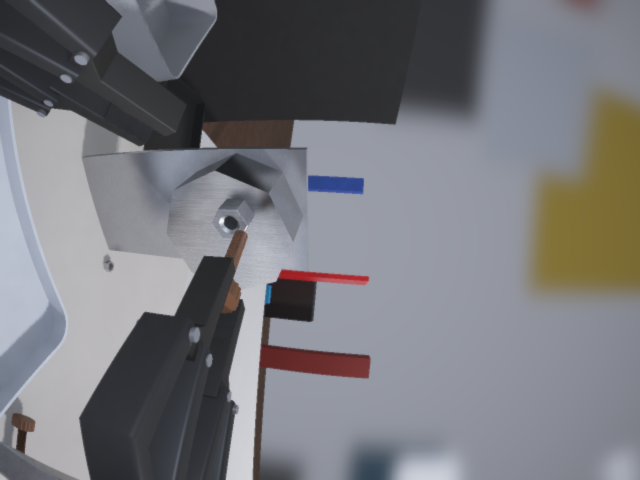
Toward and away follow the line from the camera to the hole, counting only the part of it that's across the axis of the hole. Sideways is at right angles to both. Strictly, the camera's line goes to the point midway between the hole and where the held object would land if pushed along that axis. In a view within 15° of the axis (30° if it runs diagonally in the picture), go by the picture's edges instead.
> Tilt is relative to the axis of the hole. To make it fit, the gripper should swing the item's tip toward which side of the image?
Right
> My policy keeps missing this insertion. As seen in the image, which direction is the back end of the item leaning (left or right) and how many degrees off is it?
Right, 8 degrees
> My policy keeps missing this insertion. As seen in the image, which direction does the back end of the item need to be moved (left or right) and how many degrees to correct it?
Left, 8 degrees
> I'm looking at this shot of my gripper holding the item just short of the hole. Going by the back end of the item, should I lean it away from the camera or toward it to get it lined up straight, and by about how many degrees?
Toward the camera, 4°
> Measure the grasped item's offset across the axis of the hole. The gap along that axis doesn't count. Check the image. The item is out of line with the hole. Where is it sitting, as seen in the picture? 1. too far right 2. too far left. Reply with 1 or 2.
1
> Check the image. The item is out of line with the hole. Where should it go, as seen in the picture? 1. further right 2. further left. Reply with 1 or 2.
2
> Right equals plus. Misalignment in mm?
8.7 mm
